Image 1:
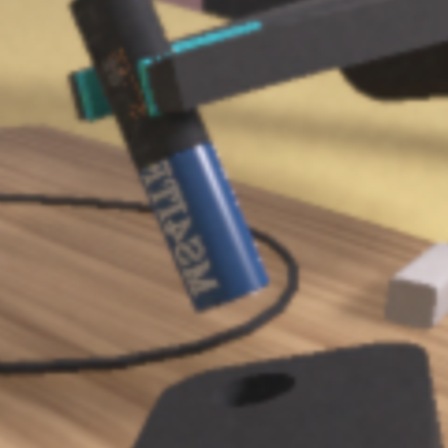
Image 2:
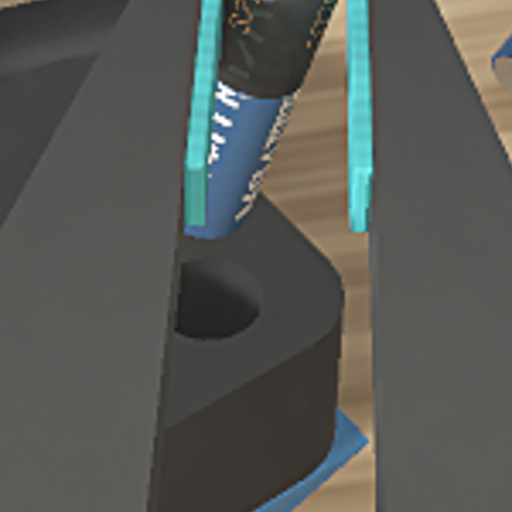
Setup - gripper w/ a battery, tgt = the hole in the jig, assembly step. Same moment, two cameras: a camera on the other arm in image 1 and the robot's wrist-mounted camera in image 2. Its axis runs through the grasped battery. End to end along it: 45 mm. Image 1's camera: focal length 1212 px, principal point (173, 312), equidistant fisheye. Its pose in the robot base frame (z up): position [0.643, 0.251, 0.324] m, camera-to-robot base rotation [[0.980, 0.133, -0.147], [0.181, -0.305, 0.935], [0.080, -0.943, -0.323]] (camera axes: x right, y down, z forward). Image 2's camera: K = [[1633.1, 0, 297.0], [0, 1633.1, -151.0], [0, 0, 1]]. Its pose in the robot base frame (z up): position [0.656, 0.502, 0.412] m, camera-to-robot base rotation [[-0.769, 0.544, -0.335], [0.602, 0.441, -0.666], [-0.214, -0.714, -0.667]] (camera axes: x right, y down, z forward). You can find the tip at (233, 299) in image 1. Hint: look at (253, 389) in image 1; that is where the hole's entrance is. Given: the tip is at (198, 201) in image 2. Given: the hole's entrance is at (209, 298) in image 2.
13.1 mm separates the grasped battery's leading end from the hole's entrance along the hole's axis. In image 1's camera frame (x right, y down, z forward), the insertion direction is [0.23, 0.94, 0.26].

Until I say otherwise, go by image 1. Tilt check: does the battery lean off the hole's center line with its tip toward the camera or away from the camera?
toward
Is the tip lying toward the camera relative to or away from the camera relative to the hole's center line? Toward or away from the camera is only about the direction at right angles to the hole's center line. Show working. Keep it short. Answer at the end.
Image 1: tip at (233, 299), hole at (253, 389)
Image 2: tip at (198, 201), hole at (209, 298)
Let g be the gap along the axis, d the offset away from image 1's camera, and s the offset to the right in image 1
s ≈ 0.1 mm
In image 1 it looks 11.8 mm out along the axis: 0.94 g + 0.34 d = 11.8
In image 2 it looks 9.6 mm out along the axis: 0.68 g - 0.51 d - 0.53 s = 9.6
Solving: g = 13.1 mm, d = -1.5 mm
Answer: toward
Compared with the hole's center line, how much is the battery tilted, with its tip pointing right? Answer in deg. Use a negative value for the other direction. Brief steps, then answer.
Tip at (233, 299)
30 mm back along its center line: (144, 86)
If it were straight, that would be at (181, 72)
The difference has a component of 39.5 px left
At about 7.89 px/mm, that's 39.5 / 7.89 = 5.0 mm
Its rear end leans asin(5.0 / 30) = 10° that way, so its tip points right
Answer: +10
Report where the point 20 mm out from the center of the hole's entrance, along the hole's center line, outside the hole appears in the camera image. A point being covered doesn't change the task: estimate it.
(220, 246)
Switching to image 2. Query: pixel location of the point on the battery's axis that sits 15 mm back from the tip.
(239, 96)
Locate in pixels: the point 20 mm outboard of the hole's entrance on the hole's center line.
(209, 158)
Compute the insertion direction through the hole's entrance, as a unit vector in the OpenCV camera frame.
[-0.03, 0.85, 0.53]
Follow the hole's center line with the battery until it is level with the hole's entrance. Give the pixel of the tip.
(198, 290)
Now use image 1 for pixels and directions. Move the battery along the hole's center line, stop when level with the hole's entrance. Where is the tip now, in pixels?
(254, 393)
